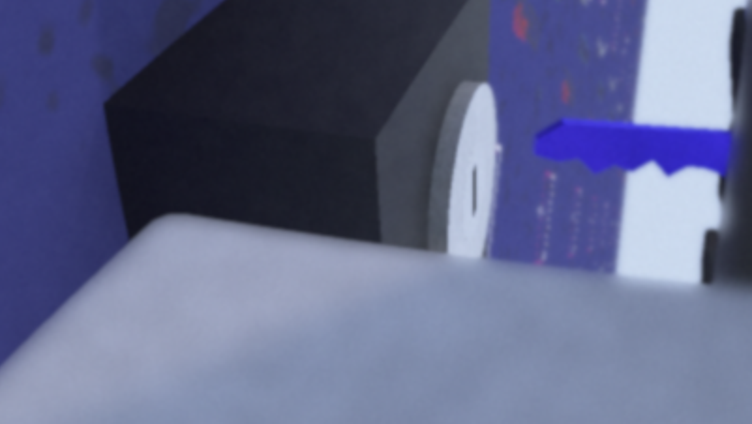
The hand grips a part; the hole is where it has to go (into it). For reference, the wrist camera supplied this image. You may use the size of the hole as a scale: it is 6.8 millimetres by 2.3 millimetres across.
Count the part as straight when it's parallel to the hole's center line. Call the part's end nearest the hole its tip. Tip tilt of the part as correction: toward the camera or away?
As correction, the tip should be tilted 21° away from the camera.

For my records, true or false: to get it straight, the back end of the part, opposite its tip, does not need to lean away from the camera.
True

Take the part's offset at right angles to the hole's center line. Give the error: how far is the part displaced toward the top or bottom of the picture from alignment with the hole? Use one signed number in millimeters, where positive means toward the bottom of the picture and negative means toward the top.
-6.5 mm

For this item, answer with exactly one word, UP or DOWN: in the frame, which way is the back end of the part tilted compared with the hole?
UP

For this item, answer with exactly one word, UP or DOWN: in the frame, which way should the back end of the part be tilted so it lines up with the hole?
DOWN

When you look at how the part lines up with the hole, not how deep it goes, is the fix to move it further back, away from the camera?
Yes

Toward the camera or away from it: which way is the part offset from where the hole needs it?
Toward
